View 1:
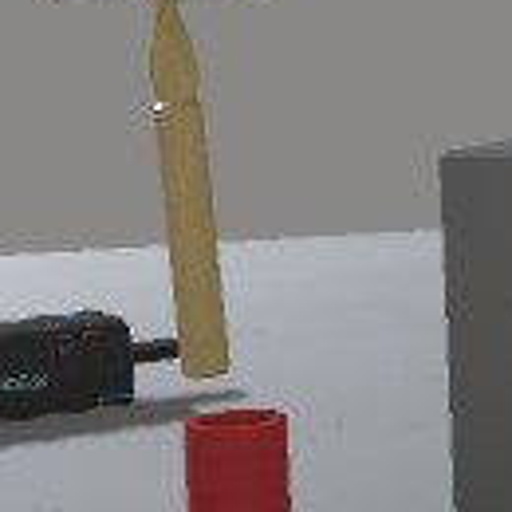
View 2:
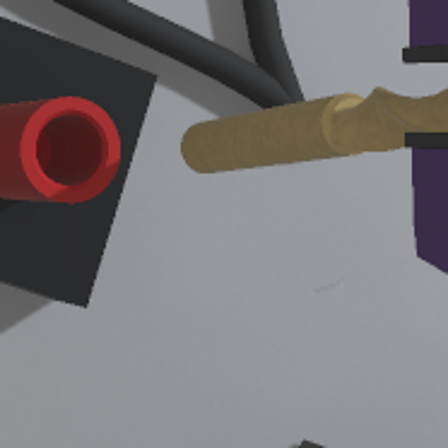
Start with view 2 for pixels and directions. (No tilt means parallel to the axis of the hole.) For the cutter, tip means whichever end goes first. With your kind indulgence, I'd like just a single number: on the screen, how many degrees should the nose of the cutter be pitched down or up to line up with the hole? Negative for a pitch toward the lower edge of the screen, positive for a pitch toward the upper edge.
+3°
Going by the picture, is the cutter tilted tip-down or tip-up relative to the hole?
tip-down
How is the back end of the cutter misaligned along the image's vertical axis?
Tilted up
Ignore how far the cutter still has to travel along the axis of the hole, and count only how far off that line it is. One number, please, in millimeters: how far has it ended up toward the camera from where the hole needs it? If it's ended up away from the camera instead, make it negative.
-12.3 mm
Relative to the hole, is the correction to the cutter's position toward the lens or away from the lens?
Toward the lens
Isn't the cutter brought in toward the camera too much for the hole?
No
